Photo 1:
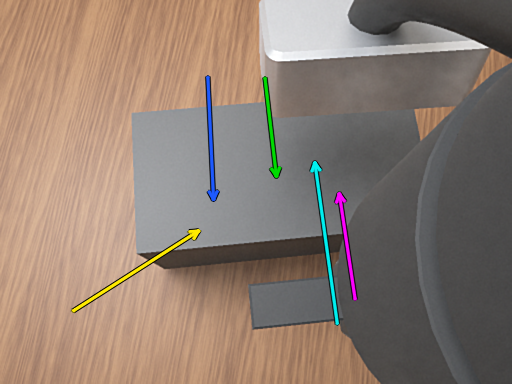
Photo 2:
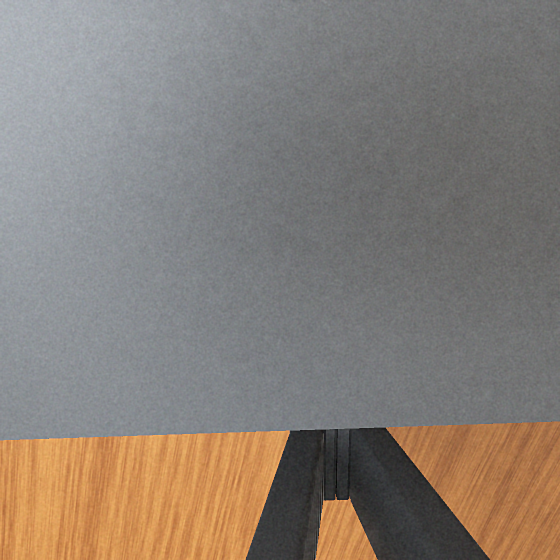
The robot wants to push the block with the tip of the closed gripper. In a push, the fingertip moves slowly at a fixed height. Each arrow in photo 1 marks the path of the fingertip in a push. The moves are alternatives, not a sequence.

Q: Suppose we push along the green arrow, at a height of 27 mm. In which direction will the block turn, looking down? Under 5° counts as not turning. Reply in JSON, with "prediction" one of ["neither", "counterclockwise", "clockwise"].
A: {"prediction": "neither"}

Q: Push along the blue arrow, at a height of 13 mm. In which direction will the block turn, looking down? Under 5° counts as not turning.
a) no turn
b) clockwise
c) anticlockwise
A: c

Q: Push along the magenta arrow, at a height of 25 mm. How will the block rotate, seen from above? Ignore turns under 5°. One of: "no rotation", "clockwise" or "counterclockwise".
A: counterclockwise

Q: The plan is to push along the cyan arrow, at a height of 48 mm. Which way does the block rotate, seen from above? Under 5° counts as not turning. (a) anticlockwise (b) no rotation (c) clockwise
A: a
